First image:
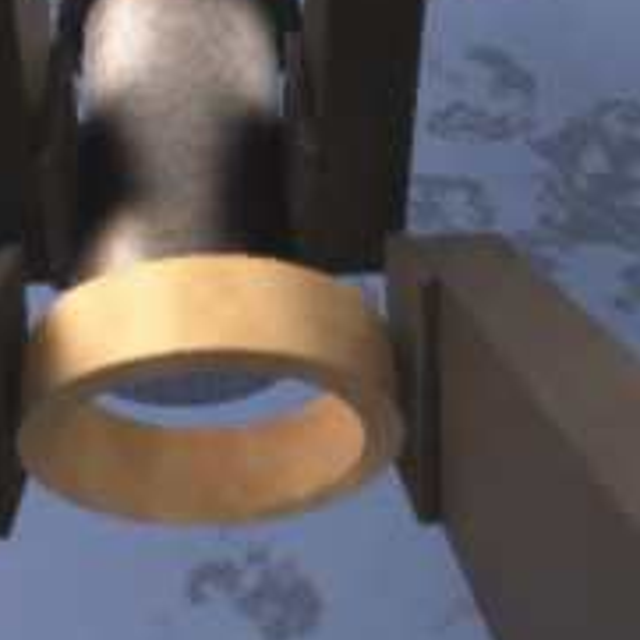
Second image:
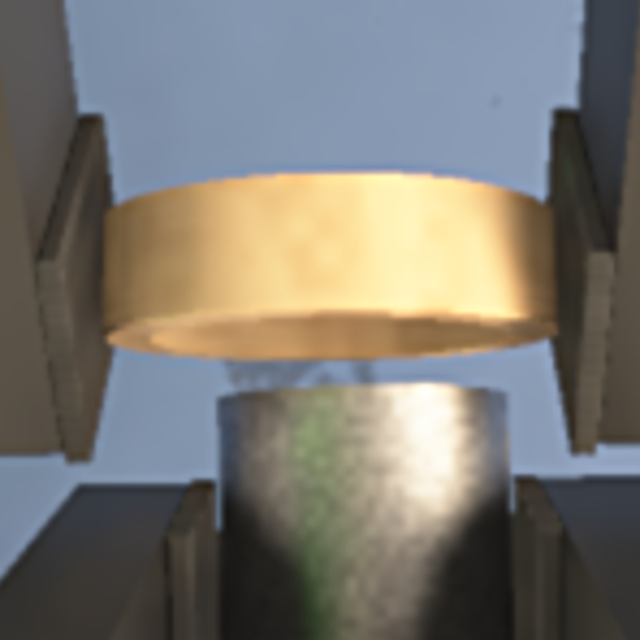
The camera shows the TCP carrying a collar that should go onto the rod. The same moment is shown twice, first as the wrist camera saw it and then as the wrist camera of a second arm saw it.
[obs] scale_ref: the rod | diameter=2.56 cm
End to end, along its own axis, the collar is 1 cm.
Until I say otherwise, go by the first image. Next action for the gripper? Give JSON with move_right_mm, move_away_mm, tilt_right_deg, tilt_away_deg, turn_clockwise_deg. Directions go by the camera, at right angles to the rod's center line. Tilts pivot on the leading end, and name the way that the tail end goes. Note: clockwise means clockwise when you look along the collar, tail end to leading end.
{"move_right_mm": -2.5, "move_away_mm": 5.8, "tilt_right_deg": 0, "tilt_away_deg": 0, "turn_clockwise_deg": 0}
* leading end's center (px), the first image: [208, 359]
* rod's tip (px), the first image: [185, 351]
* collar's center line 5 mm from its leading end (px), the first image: [210, 402]
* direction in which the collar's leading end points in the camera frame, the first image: [-0.03, -0.75, 0.66]
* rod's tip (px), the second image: [362, 397]
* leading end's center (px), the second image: [331, 339]
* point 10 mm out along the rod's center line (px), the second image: [361, 284]
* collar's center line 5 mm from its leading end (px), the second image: [330, 280]
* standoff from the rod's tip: 4 mm
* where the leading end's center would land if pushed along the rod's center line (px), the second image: [332, 392]
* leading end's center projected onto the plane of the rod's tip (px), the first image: [207, 322]
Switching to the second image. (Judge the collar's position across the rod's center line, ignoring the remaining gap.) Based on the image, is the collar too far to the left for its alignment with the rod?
Yes
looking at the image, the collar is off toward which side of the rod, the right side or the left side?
the left side
